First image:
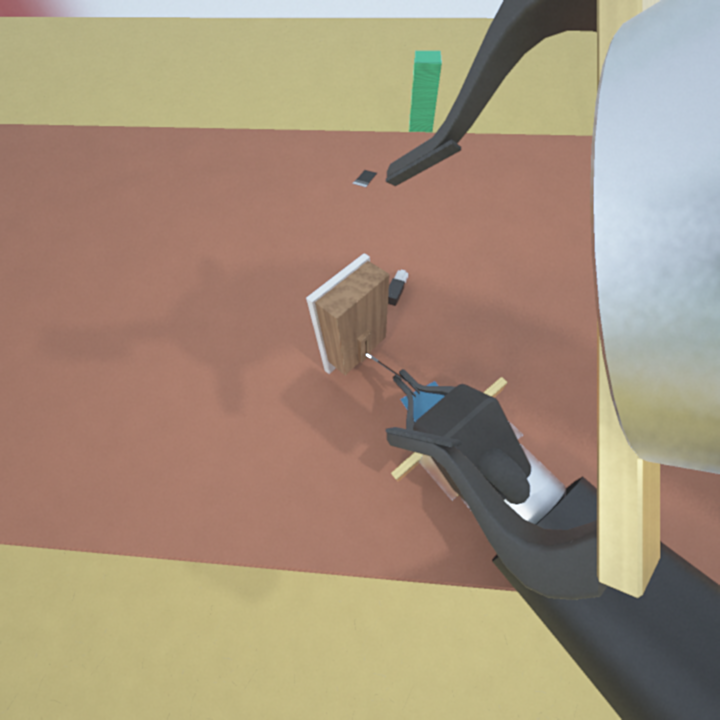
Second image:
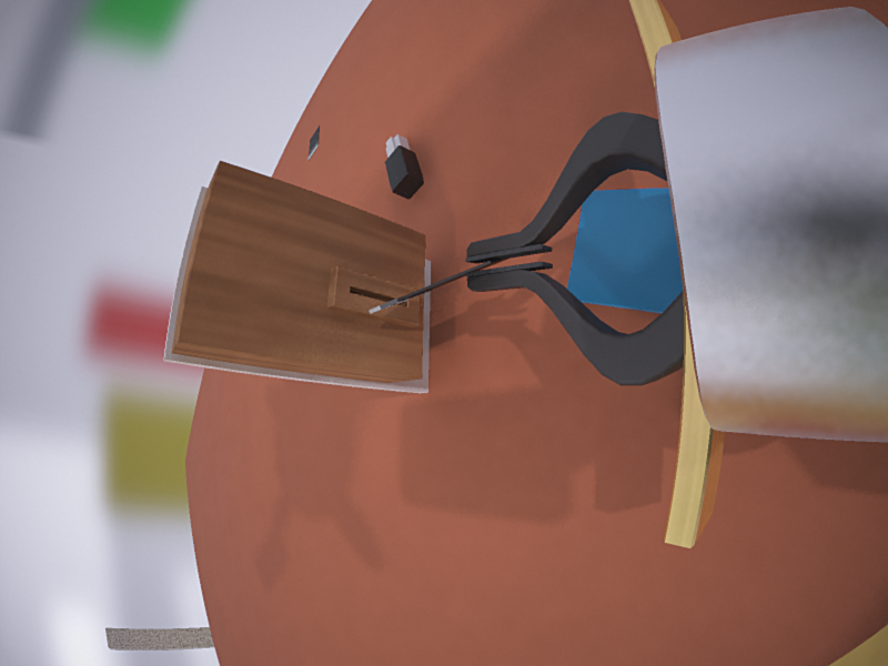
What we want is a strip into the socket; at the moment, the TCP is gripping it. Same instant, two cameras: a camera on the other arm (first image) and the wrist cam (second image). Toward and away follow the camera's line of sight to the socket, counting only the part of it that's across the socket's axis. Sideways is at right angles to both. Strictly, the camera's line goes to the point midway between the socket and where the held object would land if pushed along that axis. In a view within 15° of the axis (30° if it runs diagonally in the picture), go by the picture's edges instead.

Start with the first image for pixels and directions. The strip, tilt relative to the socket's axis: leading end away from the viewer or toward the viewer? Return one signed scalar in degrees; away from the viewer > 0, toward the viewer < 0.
-18
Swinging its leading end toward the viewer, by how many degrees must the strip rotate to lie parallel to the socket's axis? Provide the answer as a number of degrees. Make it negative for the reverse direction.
-18
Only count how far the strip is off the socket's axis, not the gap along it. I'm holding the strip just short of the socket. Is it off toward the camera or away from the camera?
It's off toward the camera.
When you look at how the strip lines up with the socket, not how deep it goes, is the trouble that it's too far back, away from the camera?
No
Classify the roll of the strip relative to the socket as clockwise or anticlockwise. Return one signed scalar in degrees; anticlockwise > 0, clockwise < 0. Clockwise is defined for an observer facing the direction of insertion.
28
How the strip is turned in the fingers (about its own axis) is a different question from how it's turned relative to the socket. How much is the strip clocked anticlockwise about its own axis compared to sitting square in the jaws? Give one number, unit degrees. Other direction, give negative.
15
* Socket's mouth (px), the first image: [366, 348]
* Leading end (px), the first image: [367, 354]
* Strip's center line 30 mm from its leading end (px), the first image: [398, 375]
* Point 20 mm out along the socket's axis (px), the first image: [384, 361]
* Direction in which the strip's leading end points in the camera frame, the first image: [-0.82, -0.56, 0.06]
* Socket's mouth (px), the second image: [380, 296]
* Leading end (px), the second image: [389, 305]
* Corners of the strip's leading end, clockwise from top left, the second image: [368, 310], [405, 297], [407, 300], [370, 313]
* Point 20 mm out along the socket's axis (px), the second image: [421, 279]
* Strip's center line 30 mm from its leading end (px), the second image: [476, 269]
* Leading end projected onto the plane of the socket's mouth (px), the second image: [380, 308]
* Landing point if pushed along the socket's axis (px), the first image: [363, 351]
